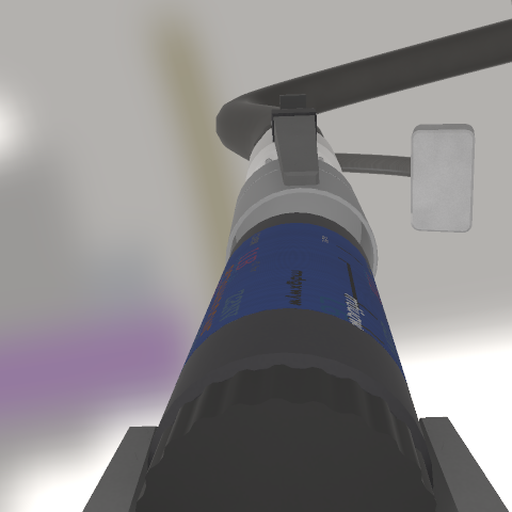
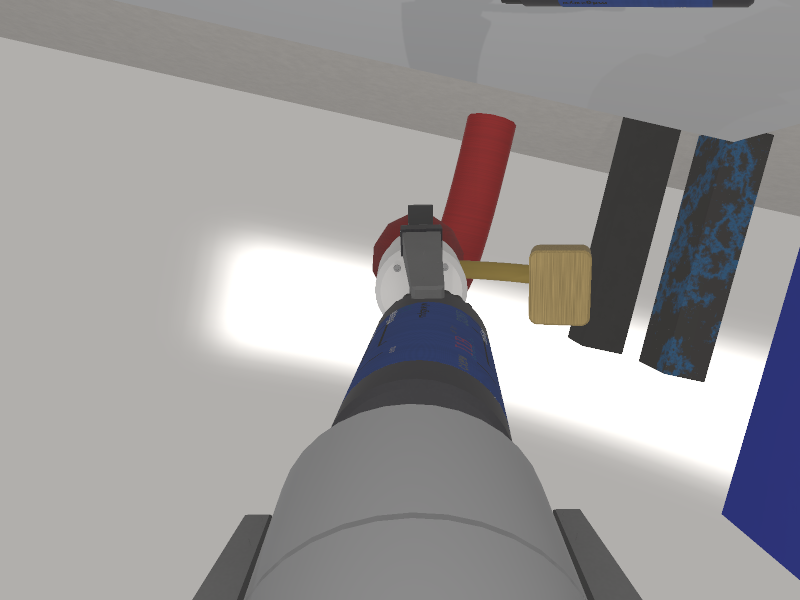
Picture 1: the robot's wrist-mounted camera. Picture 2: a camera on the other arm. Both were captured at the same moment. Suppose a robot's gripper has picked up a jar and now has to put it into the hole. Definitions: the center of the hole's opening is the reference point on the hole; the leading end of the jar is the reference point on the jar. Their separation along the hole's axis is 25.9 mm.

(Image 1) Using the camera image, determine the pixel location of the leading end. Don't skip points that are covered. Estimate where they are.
(298, 282)

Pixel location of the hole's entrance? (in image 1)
(301, 261)

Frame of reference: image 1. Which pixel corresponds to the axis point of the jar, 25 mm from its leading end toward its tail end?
(296, 306)

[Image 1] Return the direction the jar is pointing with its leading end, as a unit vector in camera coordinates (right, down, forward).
[0.05, -0.20, 0.98]

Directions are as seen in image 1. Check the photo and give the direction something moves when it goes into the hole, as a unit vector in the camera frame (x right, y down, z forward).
[0.00, -0.28, 0.96]

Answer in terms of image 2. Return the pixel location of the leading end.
(417, 473)

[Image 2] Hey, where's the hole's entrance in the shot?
(412, 525)

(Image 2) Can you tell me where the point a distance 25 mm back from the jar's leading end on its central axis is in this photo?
(421, 434)

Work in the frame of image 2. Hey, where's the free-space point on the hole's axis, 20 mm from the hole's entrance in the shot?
(411, 478)

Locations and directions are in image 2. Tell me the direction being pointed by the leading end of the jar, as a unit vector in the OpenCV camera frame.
[-0.09, 0.23, -0.97]

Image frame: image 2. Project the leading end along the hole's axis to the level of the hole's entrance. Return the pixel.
(420, 533)

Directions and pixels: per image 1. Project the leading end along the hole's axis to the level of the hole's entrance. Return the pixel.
(295, 257)

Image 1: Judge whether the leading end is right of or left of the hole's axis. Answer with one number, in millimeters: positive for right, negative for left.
-2.4

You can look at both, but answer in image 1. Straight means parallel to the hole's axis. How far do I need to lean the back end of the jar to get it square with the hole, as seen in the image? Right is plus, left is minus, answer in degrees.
3°

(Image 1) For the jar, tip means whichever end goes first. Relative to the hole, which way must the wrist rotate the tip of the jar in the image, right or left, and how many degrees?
Left, 3 degrees

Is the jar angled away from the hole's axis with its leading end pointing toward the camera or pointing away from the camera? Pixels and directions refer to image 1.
away

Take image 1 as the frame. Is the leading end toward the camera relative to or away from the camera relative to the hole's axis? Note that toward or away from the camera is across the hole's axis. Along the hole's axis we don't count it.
toward

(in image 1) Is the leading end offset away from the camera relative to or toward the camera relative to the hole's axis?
toward
